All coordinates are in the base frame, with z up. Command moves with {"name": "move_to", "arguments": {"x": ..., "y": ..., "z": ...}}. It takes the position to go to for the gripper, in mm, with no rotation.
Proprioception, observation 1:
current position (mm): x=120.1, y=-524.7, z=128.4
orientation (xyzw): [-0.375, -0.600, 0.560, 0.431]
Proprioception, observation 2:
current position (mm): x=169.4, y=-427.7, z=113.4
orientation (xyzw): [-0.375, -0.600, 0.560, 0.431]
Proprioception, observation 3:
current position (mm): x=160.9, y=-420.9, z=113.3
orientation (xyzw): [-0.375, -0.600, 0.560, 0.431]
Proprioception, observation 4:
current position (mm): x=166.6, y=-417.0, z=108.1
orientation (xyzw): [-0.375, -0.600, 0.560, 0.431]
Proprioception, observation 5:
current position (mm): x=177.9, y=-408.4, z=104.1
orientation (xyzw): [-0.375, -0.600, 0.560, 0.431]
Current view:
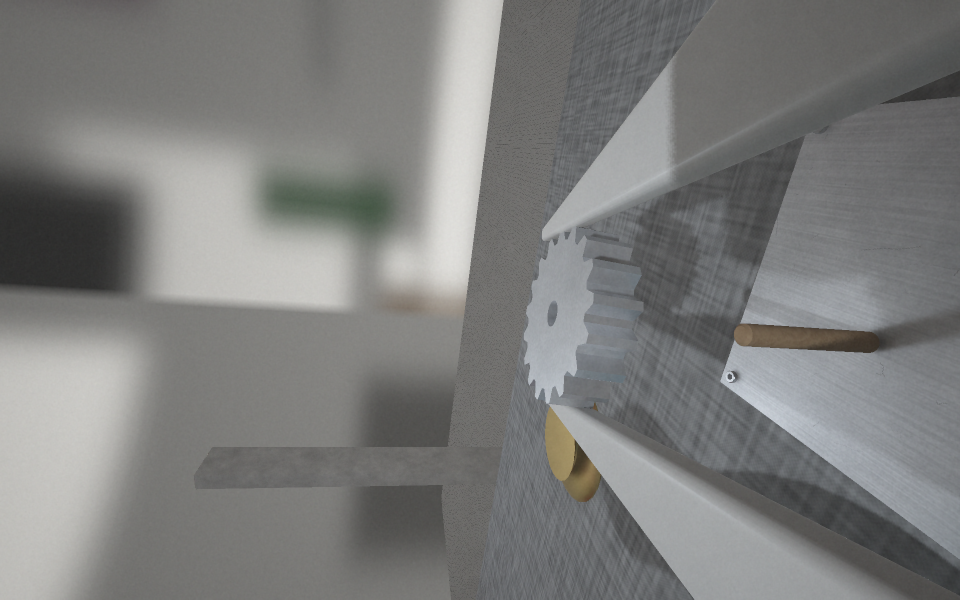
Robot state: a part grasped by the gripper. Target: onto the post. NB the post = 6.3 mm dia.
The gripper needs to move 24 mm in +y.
{"name": "move_to", "arguments": {"x": 177.9, "y": -384.4, "z": 104.1}}
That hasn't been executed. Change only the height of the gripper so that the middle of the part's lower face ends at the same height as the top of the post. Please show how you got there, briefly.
Now at x=177.9, y=-408.4, z=104.1
Move by x=0.0, y=0.0, z=-41.9
x: 177.9 + 0.0 = 177.9
y: -408.4 + 0.0 = -408.4
z: 104.1 - 41.9 = 62.2
Answer: {"name": "move_to", "arguments": {"x": 177.9, "y": -408.4, "z": 62.2}}
